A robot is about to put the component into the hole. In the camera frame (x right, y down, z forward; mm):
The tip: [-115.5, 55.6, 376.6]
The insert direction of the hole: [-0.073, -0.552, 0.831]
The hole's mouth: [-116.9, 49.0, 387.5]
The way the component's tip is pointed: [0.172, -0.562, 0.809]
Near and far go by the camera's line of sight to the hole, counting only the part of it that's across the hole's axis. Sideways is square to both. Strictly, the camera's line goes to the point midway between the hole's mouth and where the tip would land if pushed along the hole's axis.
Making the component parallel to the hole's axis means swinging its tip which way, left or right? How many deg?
13° left
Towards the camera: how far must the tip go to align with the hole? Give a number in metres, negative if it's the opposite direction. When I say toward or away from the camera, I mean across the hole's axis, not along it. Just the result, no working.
-0.001
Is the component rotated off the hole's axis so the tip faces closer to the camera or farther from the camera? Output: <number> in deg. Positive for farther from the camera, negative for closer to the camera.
-6
